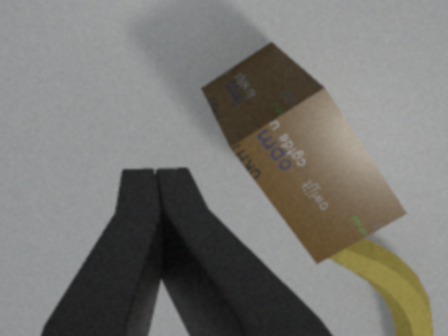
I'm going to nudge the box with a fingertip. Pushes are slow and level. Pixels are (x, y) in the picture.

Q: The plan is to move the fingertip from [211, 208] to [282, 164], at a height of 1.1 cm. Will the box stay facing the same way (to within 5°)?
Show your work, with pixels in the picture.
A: In the picture, it goes mostly right.
The center of mass is at [292, 143]. Projected to the push's height, it's at [276, 122].
The push's line passes below the center of mass.
Pushing right, below the center of mass, turns it counterclockwise.
Answer: No.
